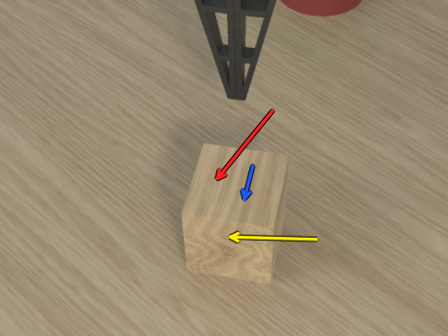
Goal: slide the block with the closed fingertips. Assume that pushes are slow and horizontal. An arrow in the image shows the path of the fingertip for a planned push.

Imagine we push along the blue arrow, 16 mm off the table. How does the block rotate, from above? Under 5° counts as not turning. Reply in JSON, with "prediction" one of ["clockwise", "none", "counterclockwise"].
{"prediction": "none"}
